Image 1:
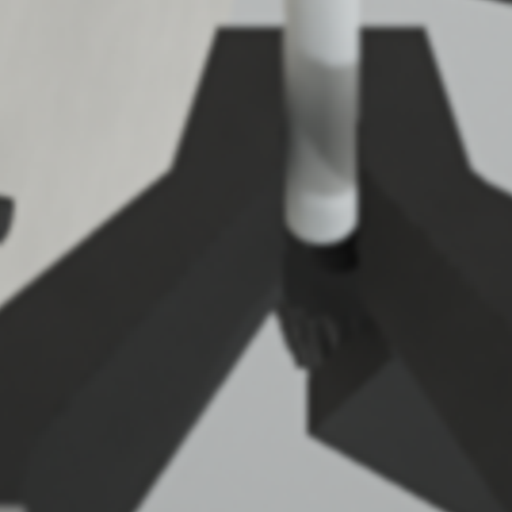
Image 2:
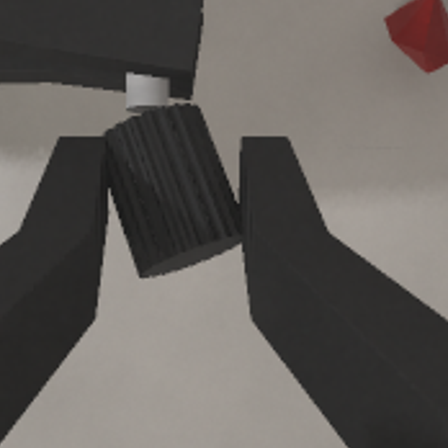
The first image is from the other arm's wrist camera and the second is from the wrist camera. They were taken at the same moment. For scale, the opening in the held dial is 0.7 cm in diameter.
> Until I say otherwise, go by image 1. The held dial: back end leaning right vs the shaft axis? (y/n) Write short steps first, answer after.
Leading end at (339, 239)
20 mm back along its center line: (356, 317)
If it were straight, that would be at (338, 375)
The difference has a component of 18.4 px right
At about 9.07 px/mm, that's 18.4 / 9.07 = 2.0 mm
Its back end leans asin(2.0 / 20) = 6° that way, so its leading end points left
Final answer: yes
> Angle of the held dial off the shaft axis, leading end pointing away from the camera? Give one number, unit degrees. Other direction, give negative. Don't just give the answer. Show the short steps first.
Leading end at (339, 239)
20 mm back along its center line: (356, 317)
If it were straight, that would be at (338, 375)
The difference has a component of 50.3 px away from the camera
At about 7.33 px/mm, that's 50.3 / 7.33 = 6.9 mm
Its back end leans asin(6.9 / 20) = 20° that way, so its leading end points toward the camera
Final answer: -20
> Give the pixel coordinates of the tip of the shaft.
(320, 217)
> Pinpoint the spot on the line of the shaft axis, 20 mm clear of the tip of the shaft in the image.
(320, 356)
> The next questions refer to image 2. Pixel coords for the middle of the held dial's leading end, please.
(147, 128)
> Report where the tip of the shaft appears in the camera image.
(147, 109)
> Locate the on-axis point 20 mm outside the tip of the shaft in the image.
(146, 240)
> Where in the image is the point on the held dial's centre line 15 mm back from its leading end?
(181, 220)
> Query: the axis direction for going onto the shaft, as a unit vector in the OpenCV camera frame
[0.00, -0.97, 0.25]
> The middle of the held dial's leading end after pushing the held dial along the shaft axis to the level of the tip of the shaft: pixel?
(147, 107)
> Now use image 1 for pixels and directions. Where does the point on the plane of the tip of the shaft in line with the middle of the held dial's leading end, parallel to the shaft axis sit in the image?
(339, 215)
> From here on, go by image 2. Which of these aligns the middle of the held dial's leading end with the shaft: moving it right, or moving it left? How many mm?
left, 0.1 mm
